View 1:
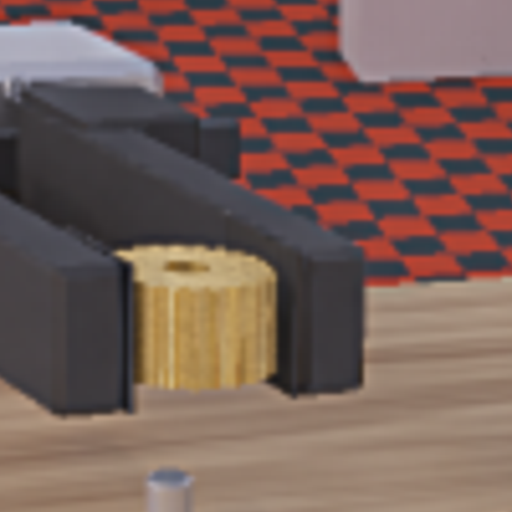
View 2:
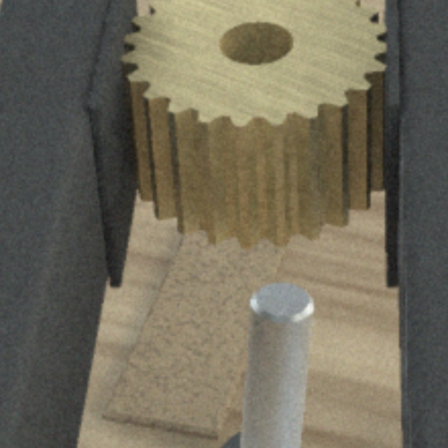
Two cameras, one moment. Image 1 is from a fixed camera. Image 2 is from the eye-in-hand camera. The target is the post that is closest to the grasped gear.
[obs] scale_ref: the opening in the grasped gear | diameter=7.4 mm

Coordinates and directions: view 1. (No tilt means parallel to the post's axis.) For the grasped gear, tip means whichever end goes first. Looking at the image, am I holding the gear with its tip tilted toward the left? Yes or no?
Yes
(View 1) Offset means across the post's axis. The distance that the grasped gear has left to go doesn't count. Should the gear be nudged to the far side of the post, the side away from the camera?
No
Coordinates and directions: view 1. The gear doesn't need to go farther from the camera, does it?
No, it doesn't.
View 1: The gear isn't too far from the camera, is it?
Yes, it is.
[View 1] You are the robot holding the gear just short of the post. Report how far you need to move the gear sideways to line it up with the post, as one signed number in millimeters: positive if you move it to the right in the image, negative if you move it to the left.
-3.1 mm
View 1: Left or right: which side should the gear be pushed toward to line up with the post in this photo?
left
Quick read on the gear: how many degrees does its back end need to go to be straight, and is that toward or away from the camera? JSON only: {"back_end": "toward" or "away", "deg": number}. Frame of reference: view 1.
{"back_end": "toward", "deg": 8}
